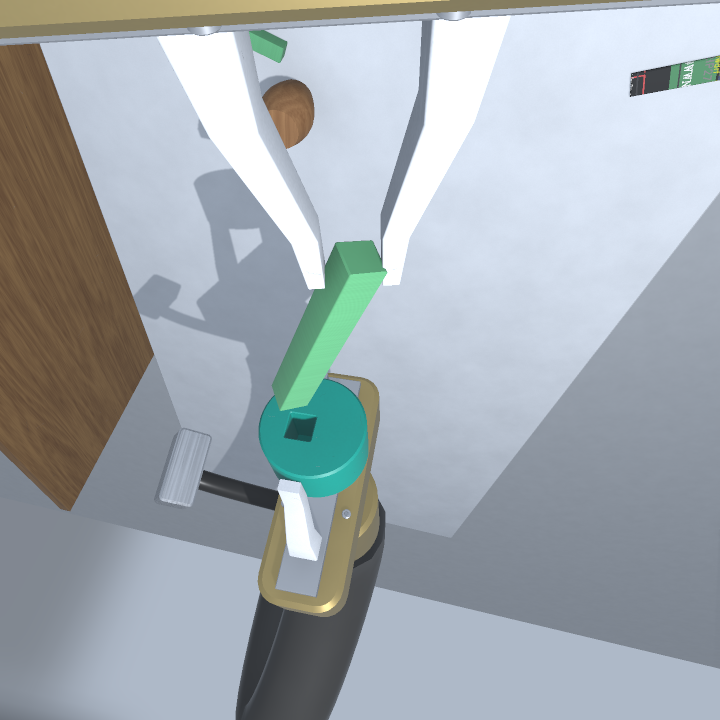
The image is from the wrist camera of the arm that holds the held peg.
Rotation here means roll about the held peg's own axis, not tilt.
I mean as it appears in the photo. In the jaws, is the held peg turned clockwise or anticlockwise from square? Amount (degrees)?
19.8 degrees anticlockwise
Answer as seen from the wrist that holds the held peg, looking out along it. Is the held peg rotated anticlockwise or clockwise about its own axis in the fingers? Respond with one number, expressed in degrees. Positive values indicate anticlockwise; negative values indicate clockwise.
19.8
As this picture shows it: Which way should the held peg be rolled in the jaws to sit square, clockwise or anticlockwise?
Clockwise
